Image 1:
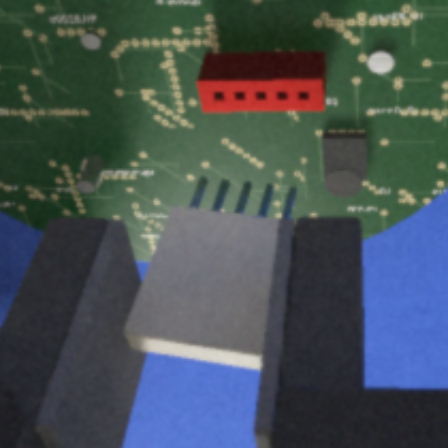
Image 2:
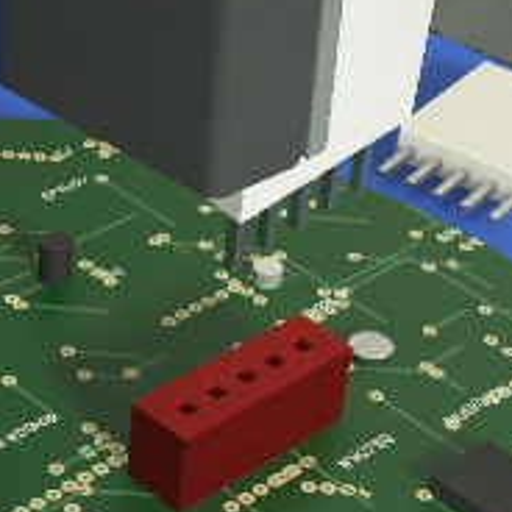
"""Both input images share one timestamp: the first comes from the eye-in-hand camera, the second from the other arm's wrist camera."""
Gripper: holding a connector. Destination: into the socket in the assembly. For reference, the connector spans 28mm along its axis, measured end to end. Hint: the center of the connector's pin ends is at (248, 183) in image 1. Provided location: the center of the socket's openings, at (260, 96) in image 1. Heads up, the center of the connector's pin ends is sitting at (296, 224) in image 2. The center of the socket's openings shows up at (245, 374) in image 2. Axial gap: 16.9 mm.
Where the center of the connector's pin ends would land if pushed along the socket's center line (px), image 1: (261, 111)
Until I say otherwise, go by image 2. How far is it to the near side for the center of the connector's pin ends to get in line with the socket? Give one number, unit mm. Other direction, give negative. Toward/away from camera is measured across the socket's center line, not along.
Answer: -2
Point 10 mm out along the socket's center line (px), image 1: (252, 136)
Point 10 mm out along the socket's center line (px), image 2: (258, 277)
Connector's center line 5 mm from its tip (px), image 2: (303, 176)
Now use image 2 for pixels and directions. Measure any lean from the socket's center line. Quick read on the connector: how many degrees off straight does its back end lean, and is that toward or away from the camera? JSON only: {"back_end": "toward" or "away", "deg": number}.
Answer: {"back_end": "toward", "deg": 10}
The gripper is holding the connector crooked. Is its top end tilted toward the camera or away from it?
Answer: toward
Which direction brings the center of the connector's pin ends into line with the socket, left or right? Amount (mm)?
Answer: 2 mm left
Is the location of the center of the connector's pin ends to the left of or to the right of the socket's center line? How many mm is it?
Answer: 2 mm right
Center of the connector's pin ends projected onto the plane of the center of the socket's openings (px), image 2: (272, 394)
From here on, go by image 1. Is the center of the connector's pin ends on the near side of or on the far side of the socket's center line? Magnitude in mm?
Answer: 3 mm to the far side
